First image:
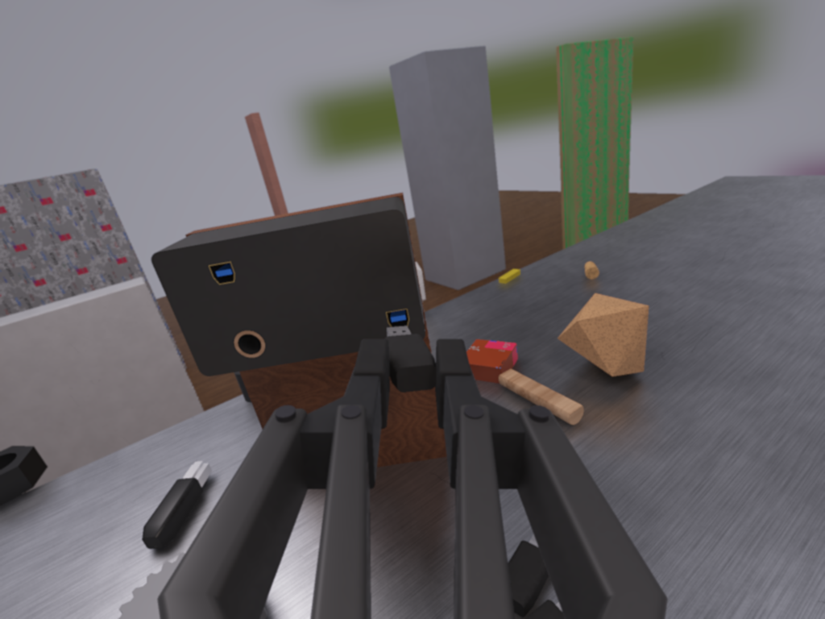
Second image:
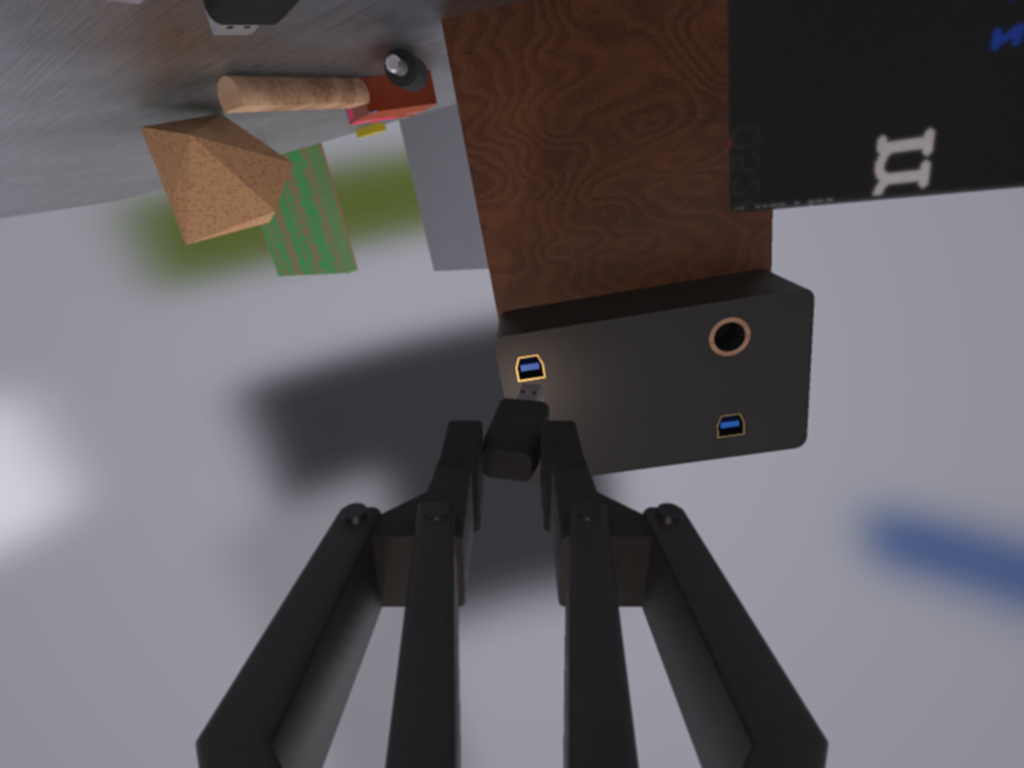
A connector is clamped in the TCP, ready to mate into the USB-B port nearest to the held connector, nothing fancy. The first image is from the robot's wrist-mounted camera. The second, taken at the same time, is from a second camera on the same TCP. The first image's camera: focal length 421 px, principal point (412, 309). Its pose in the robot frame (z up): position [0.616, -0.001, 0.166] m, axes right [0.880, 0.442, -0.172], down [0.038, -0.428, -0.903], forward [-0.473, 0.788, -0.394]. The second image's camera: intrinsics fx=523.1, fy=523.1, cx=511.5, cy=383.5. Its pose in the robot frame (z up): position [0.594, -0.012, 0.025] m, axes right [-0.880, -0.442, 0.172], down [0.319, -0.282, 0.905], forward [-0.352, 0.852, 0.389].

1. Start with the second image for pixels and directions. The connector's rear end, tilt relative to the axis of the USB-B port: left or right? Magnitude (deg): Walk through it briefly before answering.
Tip at (531, 393)
30 mm back along its center line: (512, 449)
If it were straight, that would be at (533, 441)
The difference has a component of 21.2 px left
At about 3.84 px/mm, that's 21.2 / 3.84 = 5.5 mm
Its rear end leans asin(5.5 / 30) = 11° that way, so its tip points right
Answer: 11 degrees left

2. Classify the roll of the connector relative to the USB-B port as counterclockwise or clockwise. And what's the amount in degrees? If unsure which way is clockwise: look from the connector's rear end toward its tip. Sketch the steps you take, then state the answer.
Across its tip, its midline runs from (518, 392) to (544, 394)
Matched to the USB-B port, that would run from (519, 394) to (544, 392)
So it's rolled about 10° clockwise
Answer: 10 degrees clockwise

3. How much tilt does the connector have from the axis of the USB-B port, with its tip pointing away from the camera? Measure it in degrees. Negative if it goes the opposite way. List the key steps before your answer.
Tip at (531, 393)
30 mm back along its center line: (512, 449)
If it were straight, that would be at (533, 441)
The difference has a component of 8.0 px away from the camera
At about 3.34 px/mm, that's 8.0 / 3.34 = 2.4 mm
Its rear end leans asin(2.4 / 30) = 5° that way, so its tip points towards the camera
Answer: -5

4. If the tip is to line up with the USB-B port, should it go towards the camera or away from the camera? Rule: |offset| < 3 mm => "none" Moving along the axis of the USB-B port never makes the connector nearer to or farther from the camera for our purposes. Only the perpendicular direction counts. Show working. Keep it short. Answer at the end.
The second image: tip at (531, 393), USB-B port at (529, 367)
The first image: tip at (397, 335), USB-B port at (398, 319)
Let g be the gap along the axis, d the offset away from the second image's camera, and s the offset to the right in the second image
s ≈ 0.3 mm
In the second image it looks 8.0 mm out along the axis: 0.37 g + 0.93 d = 8.0
In the first image it looks 6.3 mm out along the axis: 0.42 g - 0.91 d + 0.07 s = 6.3
Solving: g = 18.0 mm, d = 1.4 mm
Answer: none
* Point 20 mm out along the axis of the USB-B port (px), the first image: (397, 340)
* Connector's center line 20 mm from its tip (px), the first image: (406, 356)
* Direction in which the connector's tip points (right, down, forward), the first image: [-0.20, -0.31, 0.93]
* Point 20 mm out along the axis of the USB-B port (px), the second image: (530, 392)
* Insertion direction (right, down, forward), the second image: [0.02, -0.40, 0.92]
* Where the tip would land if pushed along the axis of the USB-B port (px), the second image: (530, 371)
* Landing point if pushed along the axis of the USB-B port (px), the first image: (397, 316)

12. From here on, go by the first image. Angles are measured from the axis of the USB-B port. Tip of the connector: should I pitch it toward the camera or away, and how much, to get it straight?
Toward, 5°

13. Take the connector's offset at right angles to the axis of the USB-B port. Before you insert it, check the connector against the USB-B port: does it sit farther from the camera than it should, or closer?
Closer

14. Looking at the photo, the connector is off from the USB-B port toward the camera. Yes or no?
Yes
